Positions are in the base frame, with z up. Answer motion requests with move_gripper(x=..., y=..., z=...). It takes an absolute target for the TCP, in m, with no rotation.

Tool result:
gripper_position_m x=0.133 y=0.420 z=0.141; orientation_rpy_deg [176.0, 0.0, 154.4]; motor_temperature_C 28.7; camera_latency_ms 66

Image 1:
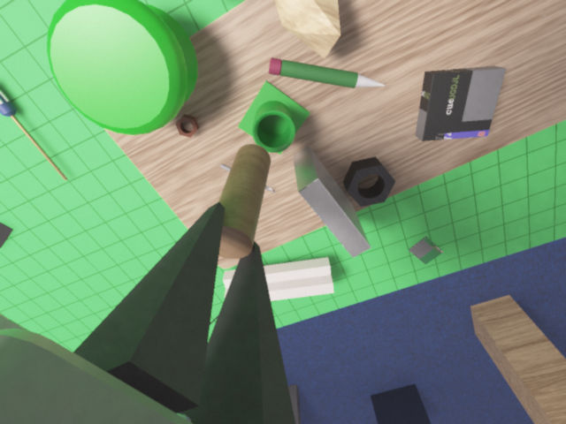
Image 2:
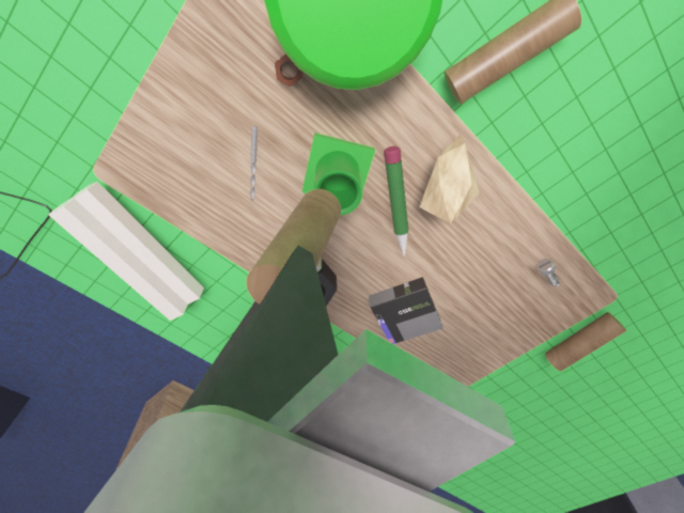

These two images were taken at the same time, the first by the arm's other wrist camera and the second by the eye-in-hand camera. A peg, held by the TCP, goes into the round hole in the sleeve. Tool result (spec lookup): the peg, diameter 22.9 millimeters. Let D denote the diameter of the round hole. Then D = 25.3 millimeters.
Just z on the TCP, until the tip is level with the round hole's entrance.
move_gripper(x=0.133, y=0.420, z=0.102)

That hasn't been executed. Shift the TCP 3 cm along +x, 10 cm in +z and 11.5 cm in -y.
move_gripper(x=0.163, y=0.305, z=0.241)
